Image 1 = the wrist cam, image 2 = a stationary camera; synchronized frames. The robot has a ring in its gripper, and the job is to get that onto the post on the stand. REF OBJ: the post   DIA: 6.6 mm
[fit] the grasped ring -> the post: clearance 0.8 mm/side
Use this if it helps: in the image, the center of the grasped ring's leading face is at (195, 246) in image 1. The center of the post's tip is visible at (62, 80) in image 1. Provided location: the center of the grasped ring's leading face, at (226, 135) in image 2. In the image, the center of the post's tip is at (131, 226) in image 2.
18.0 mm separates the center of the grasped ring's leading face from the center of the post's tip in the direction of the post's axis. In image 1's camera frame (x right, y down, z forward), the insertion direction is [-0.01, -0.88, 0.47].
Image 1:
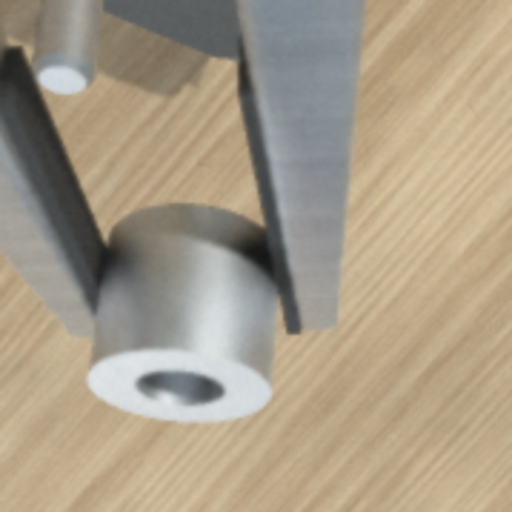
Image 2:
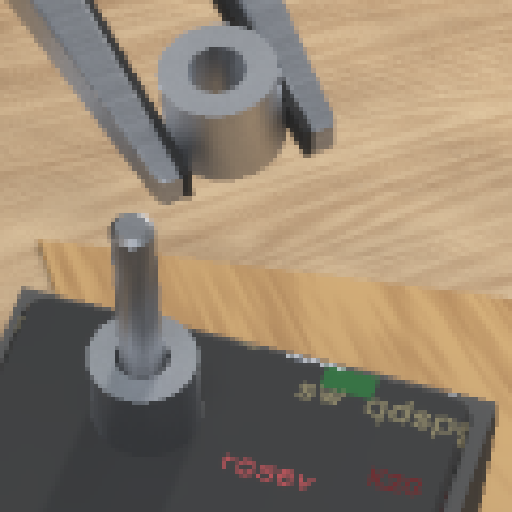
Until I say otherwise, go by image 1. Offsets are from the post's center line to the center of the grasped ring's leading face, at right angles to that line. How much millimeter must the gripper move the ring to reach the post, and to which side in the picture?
14.3 mm to the left
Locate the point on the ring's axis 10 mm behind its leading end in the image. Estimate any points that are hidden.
(185, 340)
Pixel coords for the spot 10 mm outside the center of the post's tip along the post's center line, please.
(52, 164)
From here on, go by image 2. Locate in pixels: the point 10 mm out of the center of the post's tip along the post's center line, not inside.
(128, 184)
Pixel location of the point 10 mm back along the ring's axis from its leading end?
(220, 91)
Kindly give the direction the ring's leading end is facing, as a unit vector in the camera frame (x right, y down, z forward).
[0.22, 0.65, 0.73]
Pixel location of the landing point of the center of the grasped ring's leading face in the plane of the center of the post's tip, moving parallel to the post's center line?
(230, 212)
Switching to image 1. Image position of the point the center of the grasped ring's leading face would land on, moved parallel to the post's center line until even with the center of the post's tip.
(202, 93)
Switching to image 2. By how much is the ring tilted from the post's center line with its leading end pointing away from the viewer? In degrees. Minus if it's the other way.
-1
